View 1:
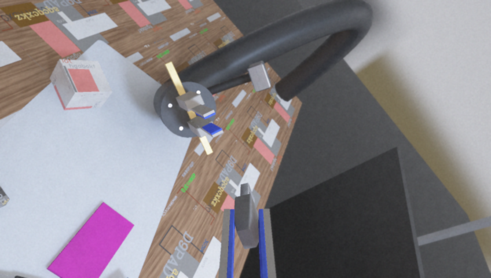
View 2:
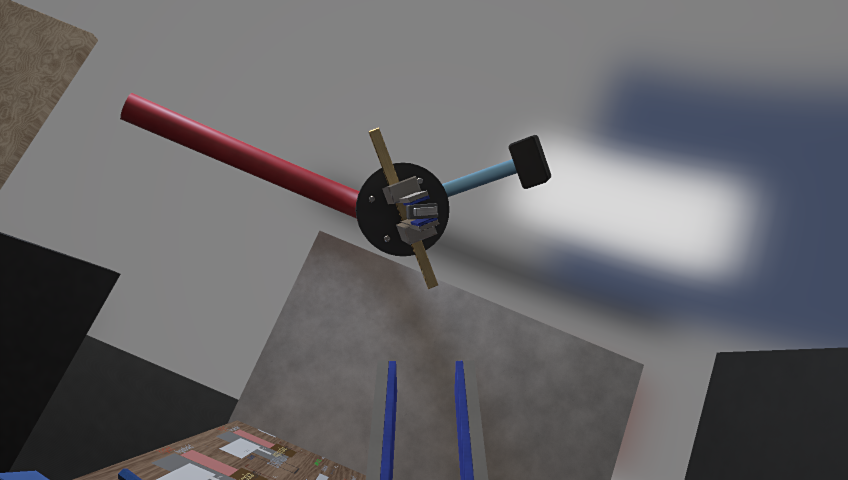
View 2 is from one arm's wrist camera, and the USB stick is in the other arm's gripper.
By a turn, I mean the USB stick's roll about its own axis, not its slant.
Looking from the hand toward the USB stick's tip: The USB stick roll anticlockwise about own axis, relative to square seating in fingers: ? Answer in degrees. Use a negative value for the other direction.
17
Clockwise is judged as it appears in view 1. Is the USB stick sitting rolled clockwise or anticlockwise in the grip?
anticlockwise
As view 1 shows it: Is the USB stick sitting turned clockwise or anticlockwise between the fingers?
anticlockwise
